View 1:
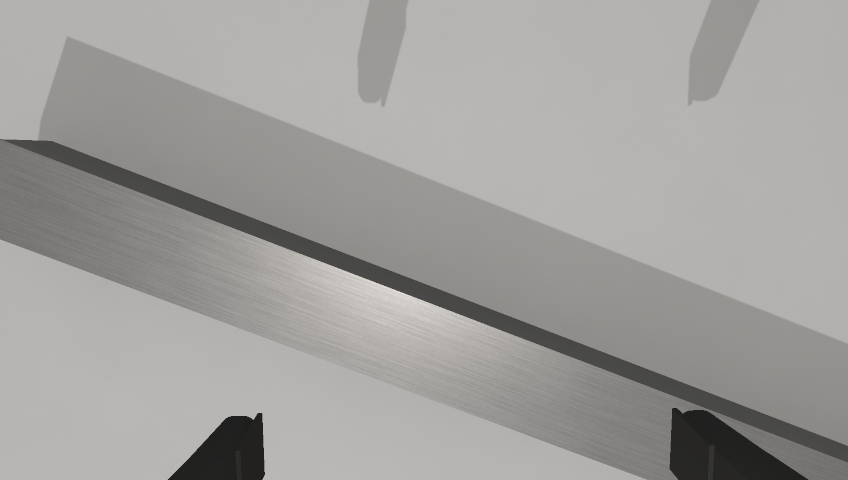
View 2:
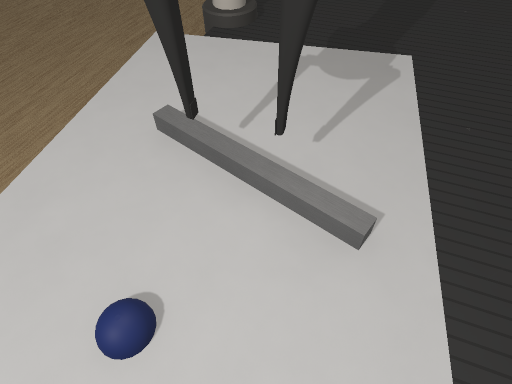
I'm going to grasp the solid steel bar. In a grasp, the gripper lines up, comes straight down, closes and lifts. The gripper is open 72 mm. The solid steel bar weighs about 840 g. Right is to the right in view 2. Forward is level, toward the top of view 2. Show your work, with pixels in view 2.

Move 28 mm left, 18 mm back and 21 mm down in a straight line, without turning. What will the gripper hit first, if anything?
Path of the gripper's tip: [235, 123] to [202, 156]
Height above the table: 57 mm to 36 mm
Nothing is in the way.
Answer: Nothing
